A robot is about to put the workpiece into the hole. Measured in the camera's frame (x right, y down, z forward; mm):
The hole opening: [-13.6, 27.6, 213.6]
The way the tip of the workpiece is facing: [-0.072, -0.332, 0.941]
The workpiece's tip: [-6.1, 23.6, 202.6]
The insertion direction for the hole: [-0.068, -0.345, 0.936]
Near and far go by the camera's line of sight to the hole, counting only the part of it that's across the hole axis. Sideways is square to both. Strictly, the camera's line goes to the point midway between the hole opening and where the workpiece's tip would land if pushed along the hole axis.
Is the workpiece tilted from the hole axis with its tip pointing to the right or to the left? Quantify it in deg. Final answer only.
0 degrees
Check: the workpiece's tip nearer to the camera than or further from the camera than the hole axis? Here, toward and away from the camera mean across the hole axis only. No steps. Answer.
nearer
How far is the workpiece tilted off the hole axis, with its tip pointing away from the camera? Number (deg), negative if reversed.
1
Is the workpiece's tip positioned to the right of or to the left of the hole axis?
right
